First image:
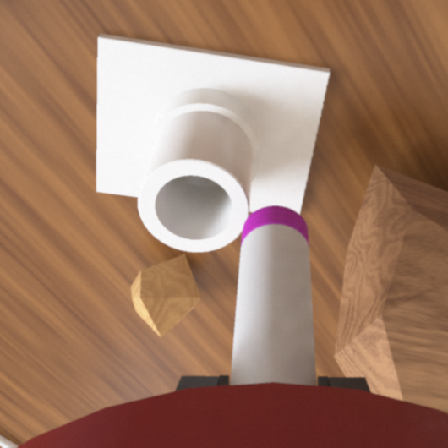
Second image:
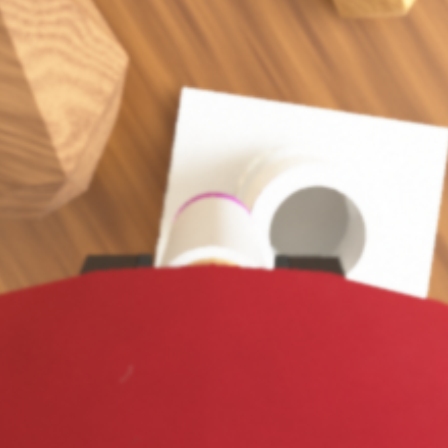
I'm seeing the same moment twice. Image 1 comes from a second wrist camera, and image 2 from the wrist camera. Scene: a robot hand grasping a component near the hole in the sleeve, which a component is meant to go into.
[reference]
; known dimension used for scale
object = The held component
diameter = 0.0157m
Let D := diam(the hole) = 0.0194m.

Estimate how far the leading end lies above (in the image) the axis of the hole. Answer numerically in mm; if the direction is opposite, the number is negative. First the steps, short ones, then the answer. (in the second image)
Leading end at (213, 234), hole at (317, 234)
Gap along the axis ≈ 7.4 mm
Pushed straight in, it lands at (213, 228)
Its miss has a component of 6.4 px toward the top of the picture
Scale that way ≈ 5.23 px/mm
Offset = 6.4 / 5.23 = 1.2 mm
So: 1.2
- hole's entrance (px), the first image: (193, 208)
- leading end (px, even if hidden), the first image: (275, 230)
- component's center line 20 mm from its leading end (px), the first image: (274, 284)
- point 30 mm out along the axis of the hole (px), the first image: (179, 287)
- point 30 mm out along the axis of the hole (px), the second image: (338, 262)
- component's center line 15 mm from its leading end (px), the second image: (213, 247)
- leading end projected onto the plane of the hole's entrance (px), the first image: (275, 213)

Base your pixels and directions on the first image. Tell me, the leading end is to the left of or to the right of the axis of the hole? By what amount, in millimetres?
20.2 mm right

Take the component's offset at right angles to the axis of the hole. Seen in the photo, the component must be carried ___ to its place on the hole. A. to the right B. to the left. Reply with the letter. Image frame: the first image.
B

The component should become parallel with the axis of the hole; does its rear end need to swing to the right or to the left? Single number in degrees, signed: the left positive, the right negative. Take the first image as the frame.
0
